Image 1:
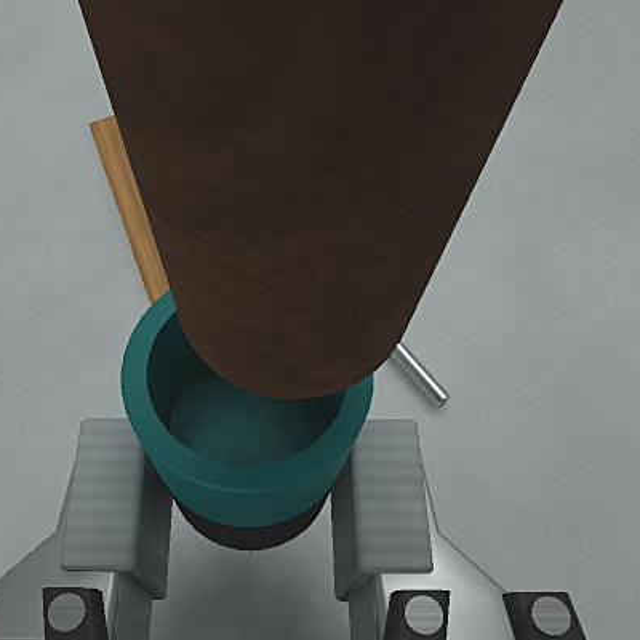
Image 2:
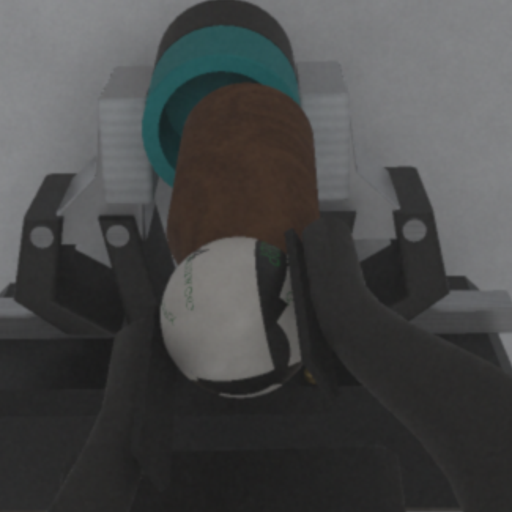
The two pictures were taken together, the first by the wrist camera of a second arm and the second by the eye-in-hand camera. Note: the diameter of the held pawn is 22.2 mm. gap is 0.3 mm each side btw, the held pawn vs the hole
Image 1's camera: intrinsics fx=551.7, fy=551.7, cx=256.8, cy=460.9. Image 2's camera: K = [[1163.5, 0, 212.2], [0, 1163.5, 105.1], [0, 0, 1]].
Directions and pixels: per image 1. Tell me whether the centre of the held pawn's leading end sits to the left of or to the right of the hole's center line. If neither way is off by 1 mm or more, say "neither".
right

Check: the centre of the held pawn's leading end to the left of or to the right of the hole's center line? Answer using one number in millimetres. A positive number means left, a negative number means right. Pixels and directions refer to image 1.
-4

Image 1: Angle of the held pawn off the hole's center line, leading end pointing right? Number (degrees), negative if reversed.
1.5

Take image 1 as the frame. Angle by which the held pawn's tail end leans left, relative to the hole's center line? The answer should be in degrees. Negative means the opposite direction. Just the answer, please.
1.5

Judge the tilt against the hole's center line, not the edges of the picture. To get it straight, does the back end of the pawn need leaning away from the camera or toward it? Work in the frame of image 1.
Away from the camera

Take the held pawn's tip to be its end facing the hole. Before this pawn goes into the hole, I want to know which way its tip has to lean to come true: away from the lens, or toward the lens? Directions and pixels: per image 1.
Toward the lens

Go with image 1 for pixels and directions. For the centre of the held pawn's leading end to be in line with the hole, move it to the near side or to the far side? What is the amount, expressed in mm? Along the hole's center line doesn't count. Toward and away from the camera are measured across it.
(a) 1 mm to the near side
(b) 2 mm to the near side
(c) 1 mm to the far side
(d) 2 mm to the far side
b

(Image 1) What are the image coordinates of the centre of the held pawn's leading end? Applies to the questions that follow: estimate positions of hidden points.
[293, 291]

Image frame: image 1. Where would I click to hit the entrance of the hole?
[247, 369]

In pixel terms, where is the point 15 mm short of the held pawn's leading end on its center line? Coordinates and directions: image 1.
[301, 169]

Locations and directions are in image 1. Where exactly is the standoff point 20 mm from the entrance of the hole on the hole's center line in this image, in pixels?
[243, 249]

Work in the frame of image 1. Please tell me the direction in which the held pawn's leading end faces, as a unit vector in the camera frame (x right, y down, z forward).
[0.03, 0.26, 0.97]

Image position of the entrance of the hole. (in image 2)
[222, 132]

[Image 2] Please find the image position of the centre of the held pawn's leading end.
[247, 143]

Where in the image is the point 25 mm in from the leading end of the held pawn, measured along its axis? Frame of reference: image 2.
[244, 214]

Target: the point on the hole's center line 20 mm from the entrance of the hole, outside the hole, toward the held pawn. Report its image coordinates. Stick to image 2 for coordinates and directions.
[220, 177]

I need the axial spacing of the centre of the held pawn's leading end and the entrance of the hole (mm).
11

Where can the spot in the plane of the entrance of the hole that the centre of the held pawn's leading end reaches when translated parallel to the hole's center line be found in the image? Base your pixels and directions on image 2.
[247, 119]

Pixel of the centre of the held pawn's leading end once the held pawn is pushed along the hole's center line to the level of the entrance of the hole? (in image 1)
[287, 351]

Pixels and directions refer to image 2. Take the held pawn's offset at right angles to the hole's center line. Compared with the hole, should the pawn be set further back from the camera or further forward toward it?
Further back

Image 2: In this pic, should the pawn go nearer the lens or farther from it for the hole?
Farther

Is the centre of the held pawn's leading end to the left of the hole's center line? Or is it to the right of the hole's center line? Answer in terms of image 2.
right
